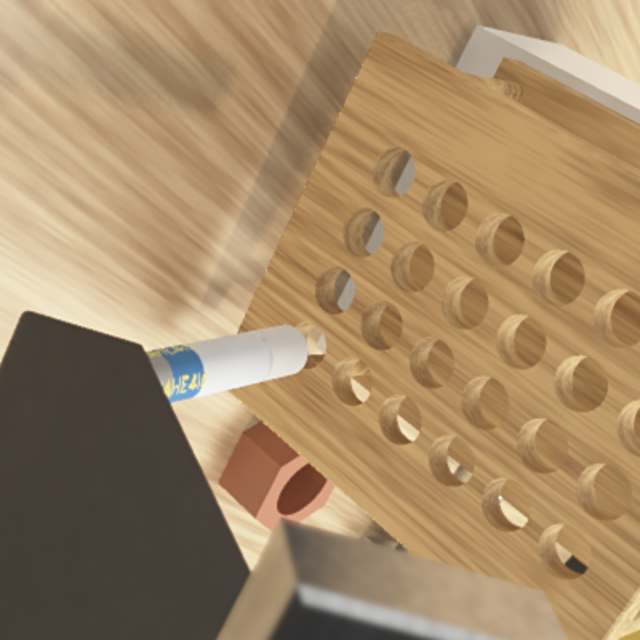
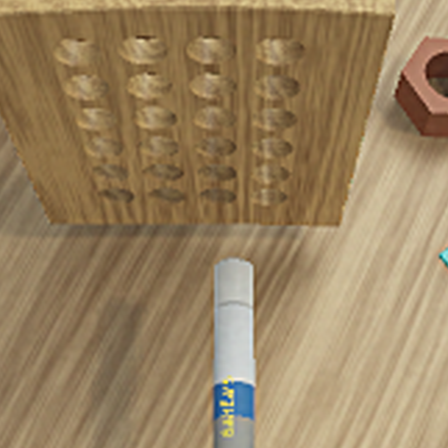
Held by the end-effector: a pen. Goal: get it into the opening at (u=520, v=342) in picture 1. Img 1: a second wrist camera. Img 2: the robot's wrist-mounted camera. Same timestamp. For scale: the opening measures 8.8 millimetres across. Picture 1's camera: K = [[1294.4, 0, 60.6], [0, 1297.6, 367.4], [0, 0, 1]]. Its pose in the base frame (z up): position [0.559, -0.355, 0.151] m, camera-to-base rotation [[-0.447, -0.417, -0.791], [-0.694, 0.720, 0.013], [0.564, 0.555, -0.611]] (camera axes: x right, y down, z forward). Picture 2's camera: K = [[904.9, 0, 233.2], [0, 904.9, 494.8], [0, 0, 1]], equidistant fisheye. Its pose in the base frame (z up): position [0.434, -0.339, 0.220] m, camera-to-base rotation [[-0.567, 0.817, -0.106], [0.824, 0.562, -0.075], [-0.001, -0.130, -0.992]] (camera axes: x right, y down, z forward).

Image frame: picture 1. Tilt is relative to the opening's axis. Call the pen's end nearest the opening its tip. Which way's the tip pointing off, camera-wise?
Away from the camera.

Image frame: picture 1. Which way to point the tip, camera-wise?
Toward the camera.

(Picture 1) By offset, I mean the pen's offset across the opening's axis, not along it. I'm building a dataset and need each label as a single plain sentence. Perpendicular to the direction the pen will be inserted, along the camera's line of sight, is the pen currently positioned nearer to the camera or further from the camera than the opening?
It is positioned further from the camera.

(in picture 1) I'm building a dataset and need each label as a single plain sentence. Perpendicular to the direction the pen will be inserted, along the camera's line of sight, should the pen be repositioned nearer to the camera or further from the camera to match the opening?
It should be repositioned nearer to the camera.

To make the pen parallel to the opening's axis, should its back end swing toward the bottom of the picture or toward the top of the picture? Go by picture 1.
Up
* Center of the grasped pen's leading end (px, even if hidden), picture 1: (289, 349)
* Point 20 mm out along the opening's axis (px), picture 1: (450, 346)
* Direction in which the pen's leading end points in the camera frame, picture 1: [0.69, -0.13, 0.71]
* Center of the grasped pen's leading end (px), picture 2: (233, 264)
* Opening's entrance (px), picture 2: (154, 118)
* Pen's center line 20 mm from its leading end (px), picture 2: (233, 349)
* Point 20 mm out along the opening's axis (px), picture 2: (149, 207)
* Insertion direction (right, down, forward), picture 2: [0.02, -0.99, 0.13]
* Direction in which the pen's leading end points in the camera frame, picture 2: [0.00, -0.97, 0.25]
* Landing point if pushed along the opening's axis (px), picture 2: (235, 174)
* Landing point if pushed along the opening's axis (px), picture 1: (369, 344)

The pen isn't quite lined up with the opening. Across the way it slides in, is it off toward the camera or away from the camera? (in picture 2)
away

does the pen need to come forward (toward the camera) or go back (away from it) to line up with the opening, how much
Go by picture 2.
forward, 23.1 mm
